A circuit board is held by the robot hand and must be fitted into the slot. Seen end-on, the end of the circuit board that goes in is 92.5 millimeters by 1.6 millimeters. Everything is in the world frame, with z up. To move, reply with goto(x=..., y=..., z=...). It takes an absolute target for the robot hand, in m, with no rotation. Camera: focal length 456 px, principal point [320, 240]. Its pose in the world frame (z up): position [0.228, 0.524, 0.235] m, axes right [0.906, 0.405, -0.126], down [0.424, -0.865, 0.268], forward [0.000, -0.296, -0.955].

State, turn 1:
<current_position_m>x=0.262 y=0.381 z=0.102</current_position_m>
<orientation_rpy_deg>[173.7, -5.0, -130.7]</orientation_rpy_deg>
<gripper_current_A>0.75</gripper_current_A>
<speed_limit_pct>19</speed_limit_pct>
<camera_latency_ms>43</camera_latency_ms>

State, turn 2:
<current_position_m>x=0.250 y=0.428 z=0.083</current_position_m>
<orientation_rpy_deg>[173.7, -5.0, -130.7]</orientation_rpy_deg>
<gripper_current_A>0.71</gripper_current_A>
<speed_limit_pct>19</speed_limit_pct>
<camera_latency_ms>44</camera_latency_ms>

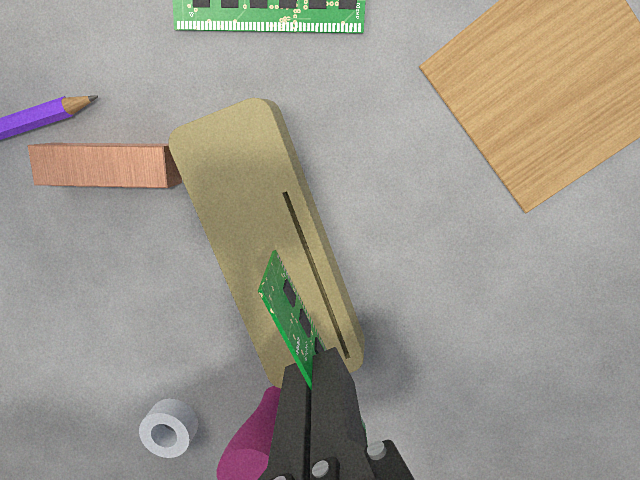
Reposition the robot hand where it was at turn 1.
goto(x=0.262, y=0.381, z=0.102)
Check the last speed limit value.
19%
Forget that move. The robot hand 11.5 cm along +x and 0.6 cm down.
goto(x=0.365, y=0.428, z=0.077)
